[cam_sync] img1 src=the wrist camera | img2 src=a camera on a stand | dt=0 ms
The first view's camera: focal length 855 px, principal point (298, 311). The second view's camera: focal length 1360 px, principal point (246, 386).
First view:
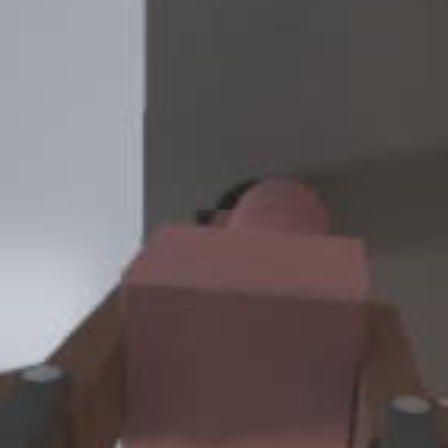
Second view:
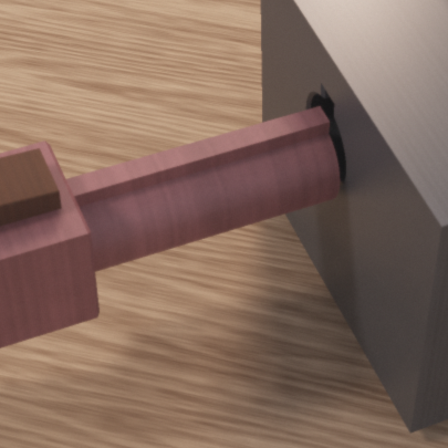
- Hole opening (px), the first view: (262, 228)
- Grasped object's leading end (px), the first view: (280, 226)
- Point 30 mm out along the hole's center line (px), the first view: (258, 259)
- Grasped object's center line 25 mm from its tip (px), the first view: (274, 251)
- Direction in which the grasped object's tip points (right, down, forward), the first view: [0.04, -0.33, 0.94]
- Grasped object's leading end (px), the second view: (320, 156)
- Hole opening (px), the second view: (325, 139)
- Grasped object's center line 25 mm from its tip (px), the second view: (241, 180)
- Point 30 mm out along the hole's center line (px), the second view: (229, 170)
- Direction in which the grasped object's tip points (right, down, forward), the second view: [0.92, -0.31, 0.24]
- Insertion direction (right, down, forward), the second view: [0.92, -0.33, 0.20]
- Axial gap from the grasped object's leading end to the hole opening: 2.1 mm
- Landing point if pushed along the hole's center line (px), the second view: (327, 154)
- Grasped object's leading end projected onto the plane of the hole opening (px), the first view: (280, 224)
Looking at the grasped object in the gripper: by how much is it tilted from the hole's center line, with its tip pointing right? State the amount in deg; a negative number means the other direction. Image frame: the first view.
3
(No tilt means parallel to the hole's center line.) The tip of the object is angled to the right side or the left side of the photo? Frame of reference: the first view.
It is angled to the right side.
